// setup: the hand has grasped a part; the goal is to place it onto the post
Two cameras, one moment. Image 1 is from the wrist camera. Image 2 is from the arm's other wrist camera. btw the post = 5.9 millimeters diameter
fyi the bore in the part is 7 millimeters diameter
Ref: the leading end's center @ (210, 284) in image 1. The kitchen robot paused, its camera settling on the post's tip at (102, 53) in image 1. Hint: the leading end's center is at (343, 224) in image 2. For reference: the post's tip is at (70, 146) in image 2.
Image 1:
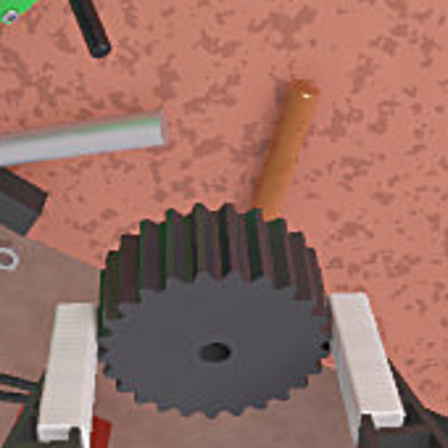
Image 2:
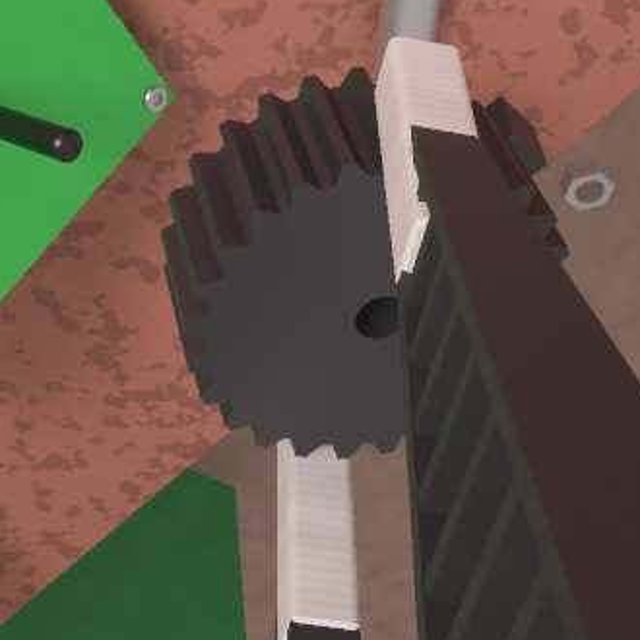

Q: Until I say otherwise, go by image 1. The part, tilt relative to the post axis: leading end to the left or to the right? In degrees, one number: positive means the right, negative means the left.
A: +14
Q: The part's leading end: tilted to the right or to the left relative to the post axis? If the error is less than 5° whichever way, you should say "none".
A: right
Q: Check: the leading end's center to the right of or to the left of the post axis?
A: right
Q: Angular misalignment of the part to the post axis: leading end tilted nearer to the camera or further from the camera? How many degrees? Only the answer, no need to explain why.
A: 32° further
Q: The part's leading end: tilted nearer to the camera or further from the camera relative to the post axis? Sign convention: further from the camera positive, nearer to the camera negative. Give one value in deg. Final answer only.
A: +32
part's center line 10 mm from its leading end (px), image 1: (212, 318)
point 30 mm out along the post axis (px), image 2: (182, 185)
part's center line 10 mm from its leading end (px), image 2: (362, 270)
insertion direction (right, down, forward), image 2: [-0.69, -0.22, 0.68]
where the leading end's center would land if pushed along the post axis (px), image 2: (68, 132)
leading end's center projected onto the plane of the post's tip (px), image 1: (111, 49)
